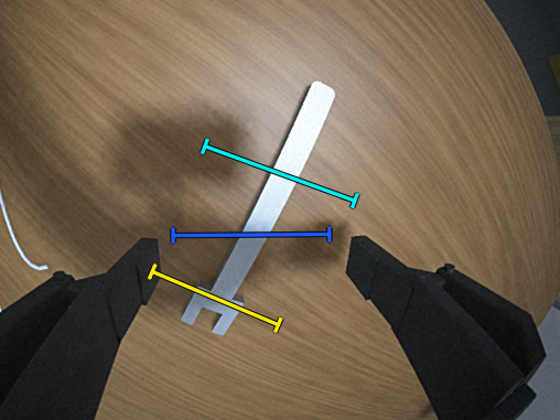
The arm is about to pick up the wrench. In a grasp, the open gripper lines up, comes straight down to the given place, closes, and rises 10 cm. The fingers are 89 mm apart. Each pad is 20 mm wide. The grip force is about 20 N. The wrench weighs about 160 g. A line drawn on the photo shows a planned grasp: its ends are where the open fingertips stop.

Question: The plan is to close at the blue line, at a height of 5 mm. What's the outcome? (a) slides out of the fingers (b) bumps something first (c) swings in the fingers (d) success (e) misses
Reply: d
